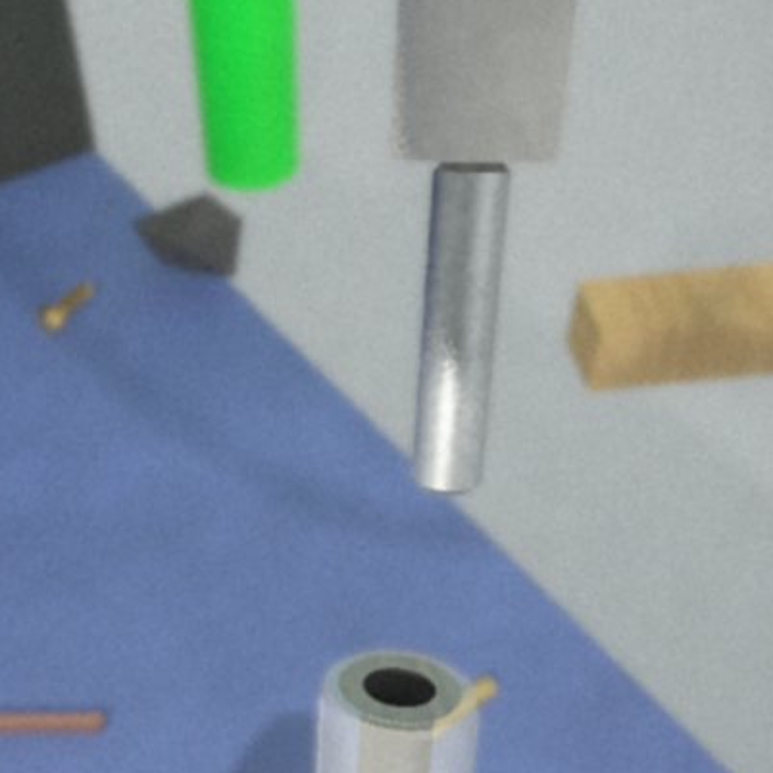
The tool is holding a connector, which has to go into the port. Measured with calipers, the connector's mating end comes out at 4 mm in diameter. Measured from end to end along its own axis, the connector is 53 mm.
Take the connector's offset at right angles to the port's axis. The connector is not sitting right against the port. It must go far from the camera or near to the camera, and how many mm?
Far from the camera, by 1.4 mm.
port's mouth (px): [399, 687]
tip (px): [445, 487]
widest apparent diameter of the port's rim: 74 px
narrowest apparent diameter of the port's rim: 40 px
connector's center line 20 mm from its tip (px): [476, 117]
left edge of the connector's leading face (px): [420, 485]
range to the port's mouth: 6.4 cm
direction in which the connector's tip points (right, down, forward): [0.00, 0.94, 0.33]
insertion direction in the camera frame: [0.00, 0.94, 0.33]
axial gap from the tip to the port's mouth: 14.4 mm
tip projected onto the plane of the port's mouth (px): [427, 703]
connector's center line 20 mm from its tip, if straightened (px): [476, 117]
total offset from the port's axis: 2.3 mm
